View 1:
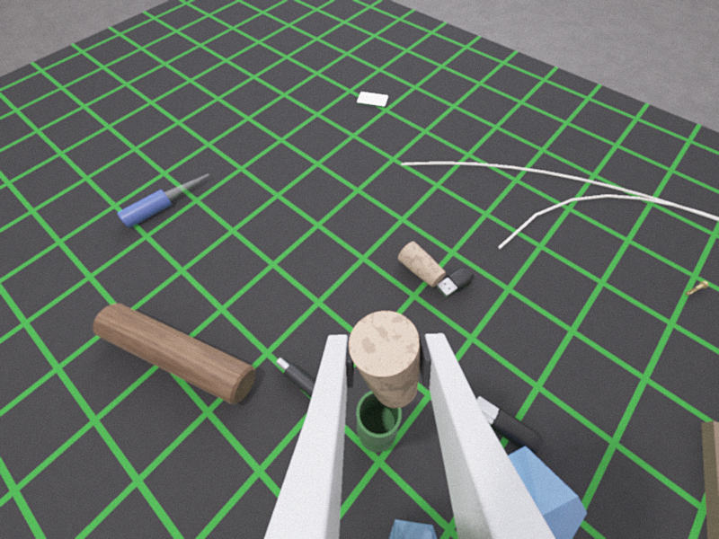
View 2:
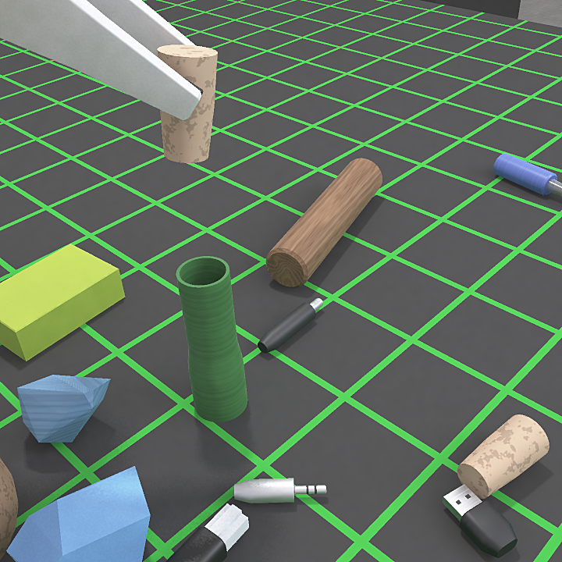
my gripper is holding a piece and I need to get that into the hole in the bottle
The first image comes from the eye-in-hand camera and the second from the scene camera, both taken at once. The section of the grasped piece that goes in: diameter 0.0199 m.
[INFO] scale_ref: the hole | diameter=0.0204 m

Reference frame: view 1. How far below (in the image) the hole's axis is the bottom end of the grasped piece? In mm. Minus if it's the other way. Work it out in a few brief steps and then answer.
Lower end at (395, 385), hole at (378, 412)
Gap along the axis ≈ 58.1 mm
Pushed straight in, it lands at (389, 410)
Its miss has a component of 2.3 px up in the image
Scale that way ≈ 2.06 px/mm
Offset = 2.3 / 2.06 = 1.1 mm
Final answer: -1.1
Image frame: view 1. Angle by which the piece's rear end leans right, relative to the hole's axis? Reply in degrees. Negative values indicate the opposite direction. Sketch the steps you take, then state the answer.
Lower end at (395, 385)
30 mm back along its center line: (386, 353)
If it were straight, that would be at (400, 363)
The difference has a component of 13.7 px left
At about 3.19 px/mm, that's 13.7 / 3.19 = 4.3 mm
Its rear end leans asin(4.3 / 30) = 8° that way, so its lower end points right
Final answer: -8
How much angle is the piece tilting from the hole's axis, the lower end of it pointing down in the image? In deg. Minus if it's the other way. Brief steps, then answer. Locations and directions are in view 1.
Lower end at (395, 385)
30 mm back along its center line: (386, 353)
If it were straight, that would be at (400, 363)
The difference has a component of 10.9 px up in the image
At about 3.16 px/mm, that's 10.9 / 3.16 = 3.4 mm
Its rear end leans asin(3.4 / 30) = 7° that way, so its lower end points down in the image
Final answer: +7
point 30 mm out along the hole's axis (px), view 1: (380, 402)
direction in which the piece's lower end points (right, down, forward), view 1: [0.16, 0.60, 0.79]
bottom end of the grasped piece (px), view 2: (186, 155)
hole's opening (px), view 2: (202, 271)
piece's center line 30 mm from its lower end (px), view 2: (187, 75)
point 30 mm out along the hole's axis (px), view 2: (194, 211)
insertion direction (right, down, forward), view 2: [0.04, 0.80, 0.60]
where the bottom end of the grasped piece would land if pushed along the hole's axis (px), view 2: (203, 278)
